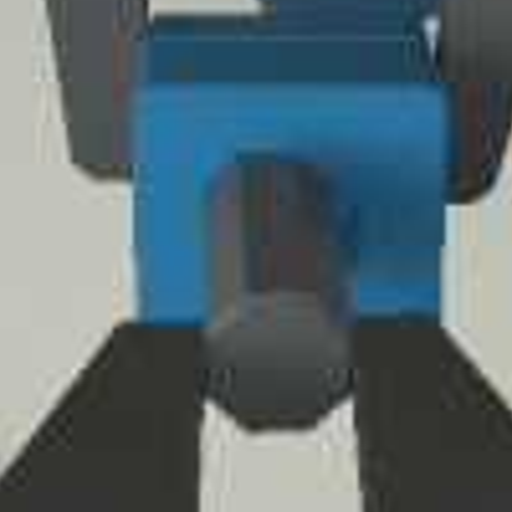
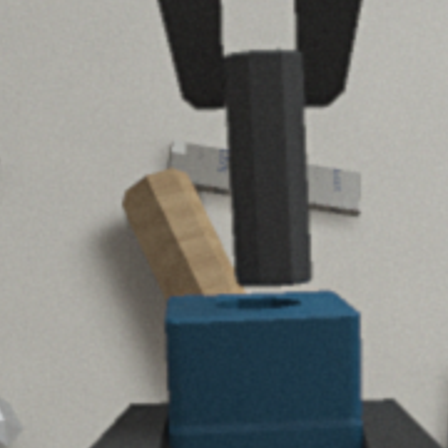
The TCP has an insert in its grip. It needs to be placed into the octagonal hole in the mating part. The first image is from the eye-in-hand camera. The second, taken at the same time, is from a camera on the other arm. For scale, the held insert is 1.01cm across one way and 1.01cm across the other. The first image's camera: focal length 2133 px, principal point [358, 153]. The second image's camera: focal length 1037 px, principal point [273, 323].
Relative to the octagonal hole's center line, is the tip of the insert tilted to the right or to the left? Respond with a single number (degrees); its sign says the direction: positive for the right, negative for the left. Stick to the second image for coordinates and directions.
1
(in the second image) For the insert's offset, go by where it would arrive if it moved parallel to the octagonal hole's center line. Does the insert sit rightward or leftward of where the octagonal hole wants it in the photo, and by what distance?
Rightward, 2.2 mm
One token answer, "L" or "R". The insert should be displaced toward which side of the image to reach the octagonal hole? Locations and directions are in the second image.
L
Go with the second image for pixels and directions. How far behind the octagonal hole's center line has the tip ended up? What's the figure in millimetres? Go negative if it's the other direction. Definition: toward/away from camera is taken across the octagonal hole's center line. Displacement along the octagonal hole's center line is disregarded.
-3.3
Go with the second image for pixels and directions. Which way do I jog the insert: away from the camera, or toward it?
away
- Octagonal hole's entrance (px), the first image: [289, 235]
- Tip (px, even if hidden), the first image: [265, 208]
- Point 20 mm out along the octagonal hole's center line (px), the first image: [293, 335]
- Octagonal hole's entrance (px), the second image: [257, 303]
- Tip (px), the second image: [273, 283]
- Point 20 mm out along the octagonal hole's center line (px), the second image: [253, 156]
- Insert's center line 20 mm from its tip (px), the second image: [265, 132]
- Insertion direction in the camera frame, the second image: [0.03, 0.99, 0.15]
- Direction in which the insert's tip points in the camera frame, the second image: [0.05, 0.99, 0.15]
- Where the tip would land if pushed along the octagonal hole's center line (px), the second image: [273, 306]
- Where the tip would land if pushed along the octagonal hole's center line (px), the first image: [265, 195]
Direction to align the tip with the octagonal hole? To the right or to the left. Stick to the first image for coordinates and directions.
Right
